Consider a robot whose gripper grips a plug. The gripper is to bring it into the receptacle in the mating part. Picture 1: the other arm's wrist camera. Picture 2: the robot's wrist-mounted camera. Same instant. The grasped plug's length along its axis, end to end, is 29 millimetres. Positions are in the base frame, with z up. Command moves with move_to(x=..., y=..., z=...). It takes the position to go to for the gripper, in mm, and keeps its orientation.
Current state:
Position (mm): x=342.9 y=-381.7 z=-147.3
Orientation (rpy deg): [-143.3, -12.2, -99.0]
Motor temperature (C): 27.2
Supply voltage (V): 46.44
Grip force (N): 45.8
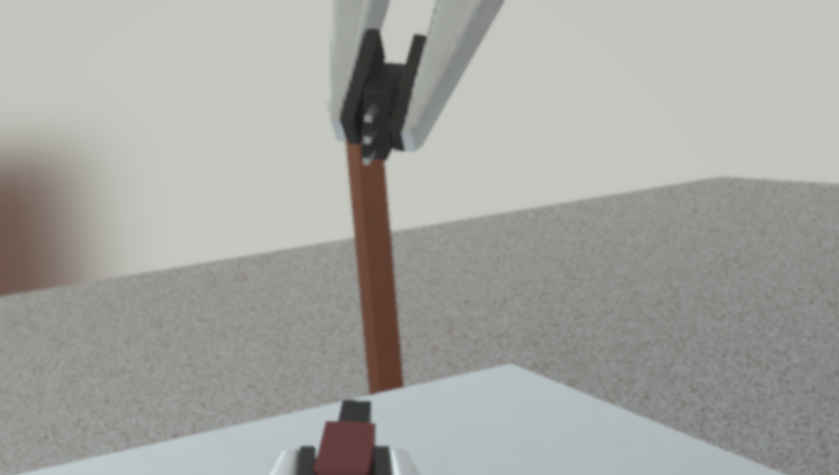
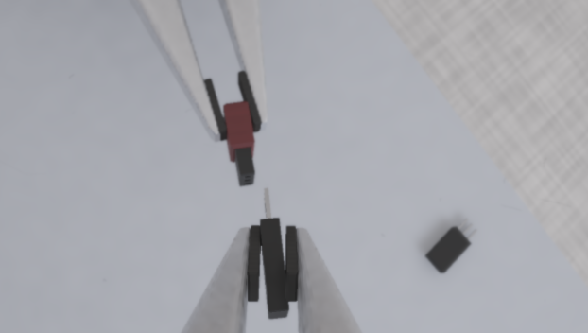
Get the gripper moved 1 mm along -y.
move_to(x=342.9, y=-382.7, z=-147.3)
